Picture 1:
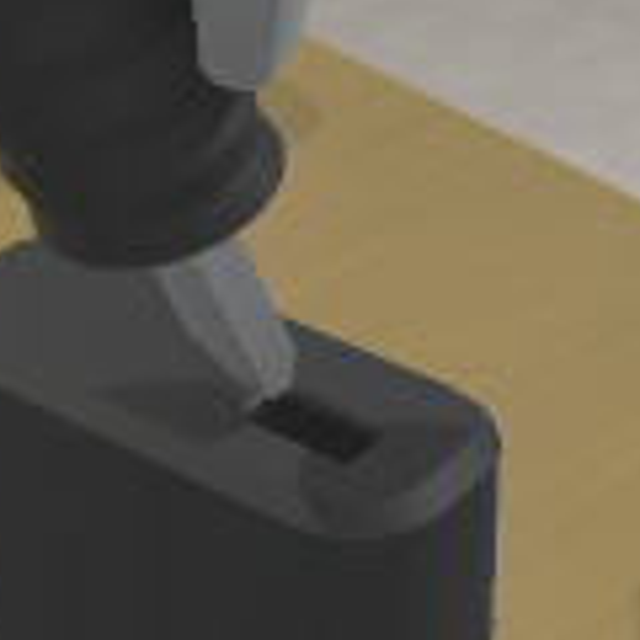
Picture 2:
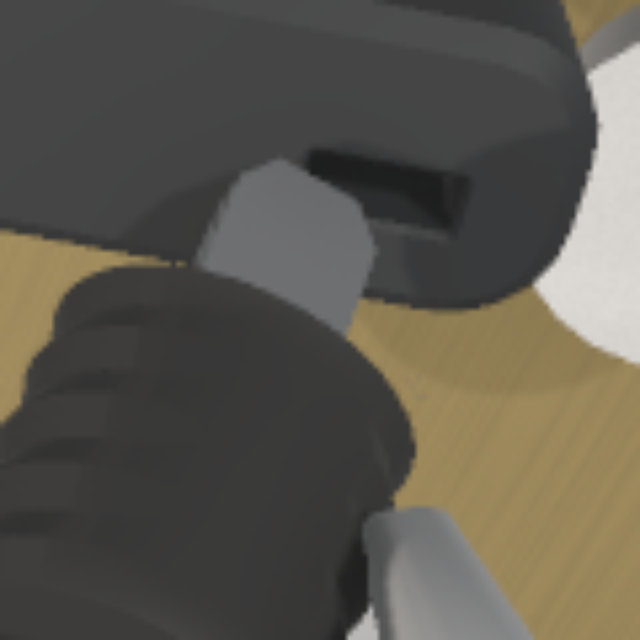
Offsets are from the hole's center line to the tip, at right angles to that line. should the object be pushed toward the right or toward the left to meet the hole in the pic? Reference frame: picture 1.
toward the right
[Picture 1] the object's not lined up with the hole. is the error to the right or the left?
to the left
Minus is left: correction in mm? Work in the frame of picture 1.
3.3 mm
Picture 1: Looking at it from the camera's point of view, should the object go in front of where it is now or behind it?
front
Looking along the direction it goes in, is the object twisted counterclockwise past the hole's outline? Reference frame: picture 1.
No.
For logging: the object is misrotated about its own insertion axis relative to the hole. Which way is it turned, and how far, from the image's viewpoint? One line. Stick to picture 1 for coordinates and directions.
clockwise 16 degrees
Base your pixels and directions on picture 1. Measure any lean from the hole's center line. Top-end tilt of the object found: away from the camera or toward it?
The top end is tilted 4° toward the camera.
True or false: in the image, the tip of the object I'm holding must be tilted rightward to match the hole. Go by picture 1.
False
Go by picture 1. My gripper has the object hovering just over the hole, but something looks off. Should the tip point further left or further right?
Further left.
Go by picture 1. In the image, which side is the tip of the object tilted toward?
Right
